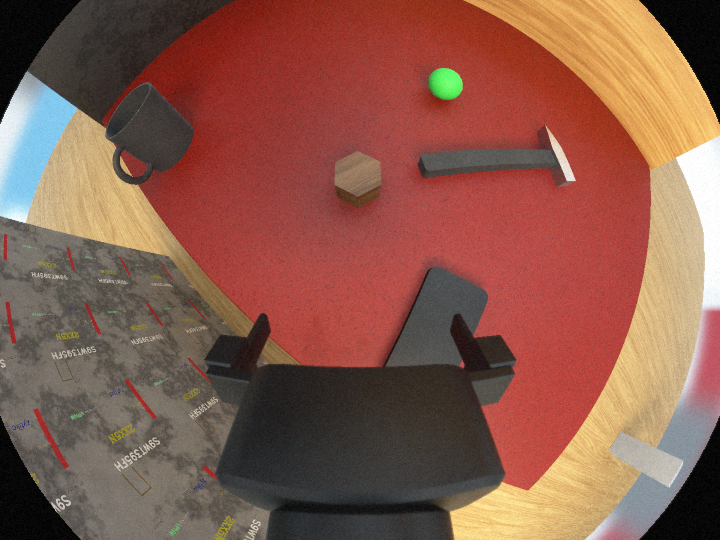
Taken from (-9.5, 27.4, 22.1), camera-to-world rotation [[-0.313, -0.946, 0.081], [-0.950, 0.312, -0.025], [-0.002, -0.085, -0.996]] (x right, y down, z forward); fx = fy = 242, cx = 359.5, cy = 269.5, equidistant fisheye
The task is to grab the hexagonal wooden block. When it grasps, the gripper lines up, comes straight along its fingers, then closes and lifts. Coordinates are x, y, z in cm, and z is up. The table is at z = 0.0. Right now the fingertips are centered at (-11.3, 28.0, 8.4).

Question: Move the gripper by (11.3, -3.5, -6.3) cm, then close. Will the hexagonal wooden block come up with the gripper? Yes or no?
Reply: Yes

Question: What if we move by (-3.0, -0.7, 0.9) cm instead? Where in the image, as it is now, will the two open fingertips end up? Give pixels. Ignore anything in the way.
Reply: (292, 371) and (477, 366)

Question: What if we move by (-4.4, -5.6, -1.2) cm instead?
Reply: (381, 359) and (523, 346)

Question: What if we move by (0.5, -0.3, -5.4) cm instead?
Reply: (295, 307) and (428, 307)

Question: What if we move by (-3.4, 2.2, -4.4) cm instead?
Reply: (279, 362) and (415, 365)

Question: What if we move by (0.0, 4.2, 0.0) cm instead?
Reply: (216, 338) and (384, 347)

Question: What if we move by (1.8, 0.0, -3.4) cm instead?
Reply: (279, 293) and (426, 293)

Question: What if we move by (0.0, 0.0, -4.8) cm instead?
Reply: (291, 314) and (428, 315)
